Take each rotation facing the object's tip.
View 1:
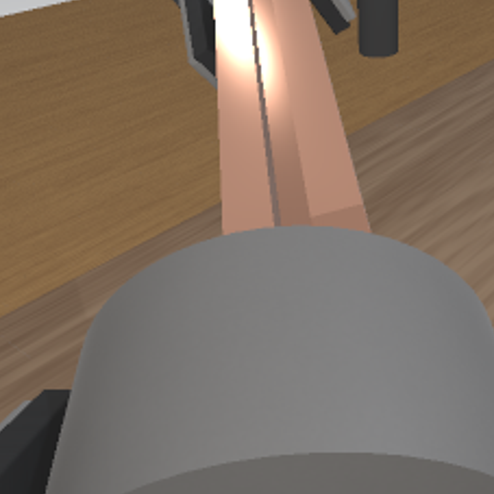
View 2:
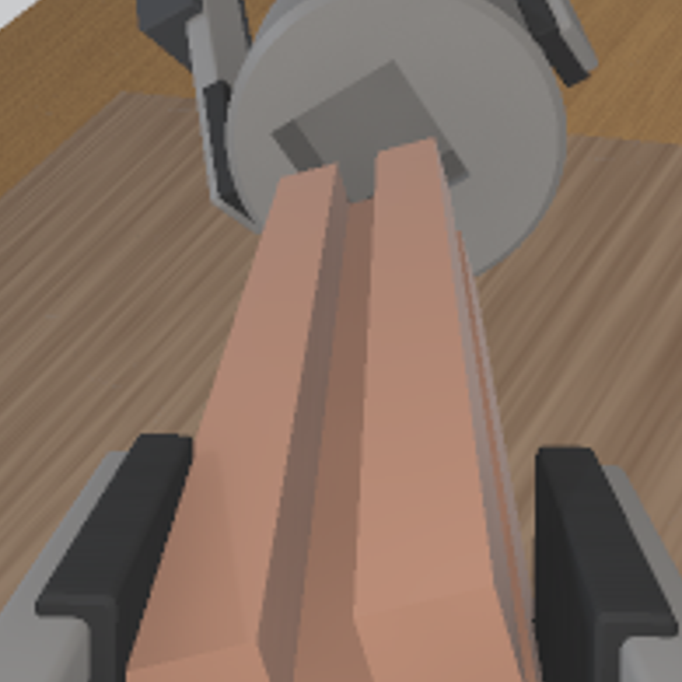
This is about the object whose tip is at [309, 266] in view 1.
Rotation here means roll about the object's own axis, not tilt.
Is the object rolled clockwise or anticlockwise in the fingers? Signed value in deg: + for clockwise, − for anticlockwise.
17

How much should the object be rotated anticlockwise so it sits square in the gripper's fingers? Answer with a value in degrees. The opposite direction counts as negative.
17
